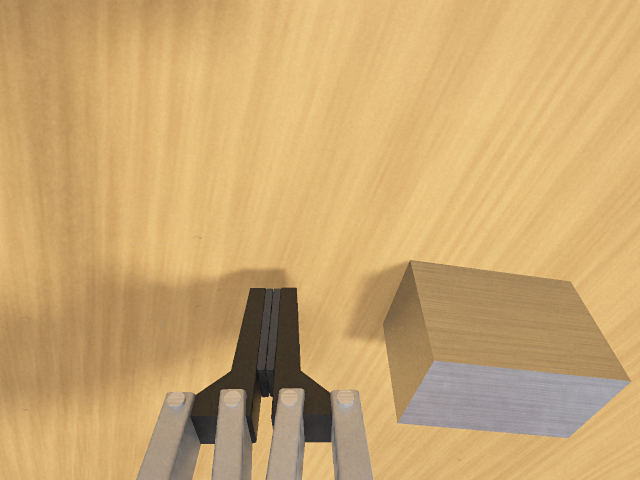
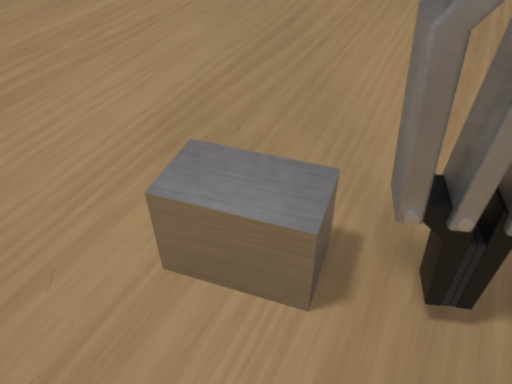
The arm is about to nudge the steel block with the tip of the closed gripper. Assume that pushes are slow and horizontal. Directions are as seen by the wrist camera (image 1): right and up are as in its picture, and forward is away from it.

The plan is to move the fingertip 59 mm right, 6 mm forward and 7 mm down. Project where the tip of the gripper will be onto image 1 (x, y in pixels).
(434, 318)

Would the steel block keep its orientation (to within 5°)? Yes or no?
Yes
